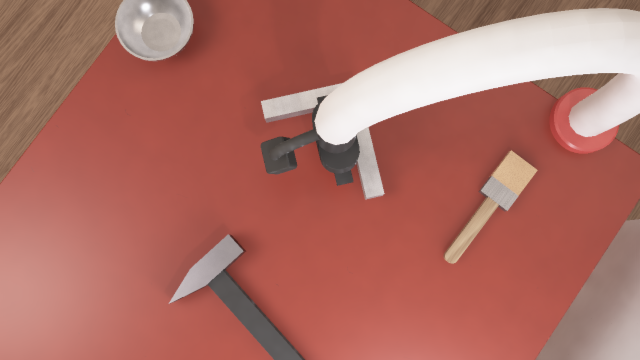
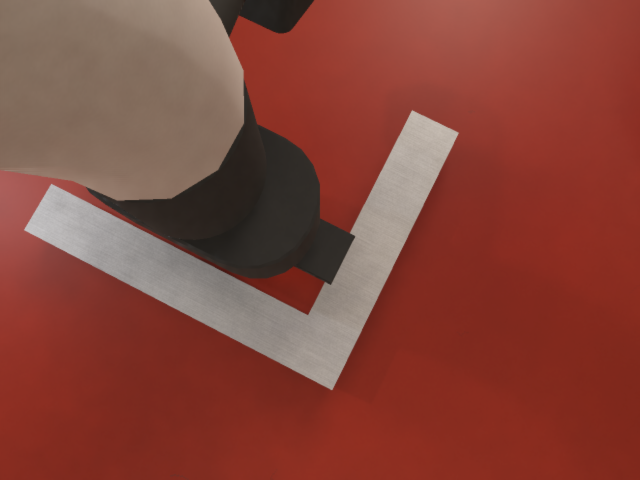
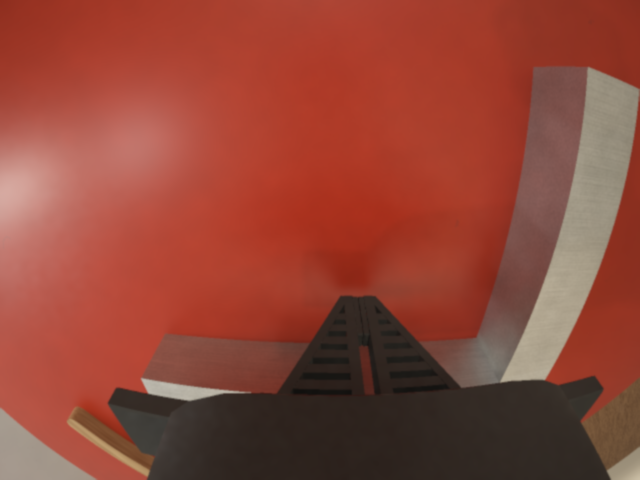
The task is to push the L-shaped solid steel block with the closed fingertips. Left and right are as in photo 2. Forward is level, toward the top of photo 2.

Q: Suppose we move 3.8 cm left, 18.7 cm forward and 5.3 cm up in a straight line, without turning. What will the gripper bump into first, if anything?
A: Nothing
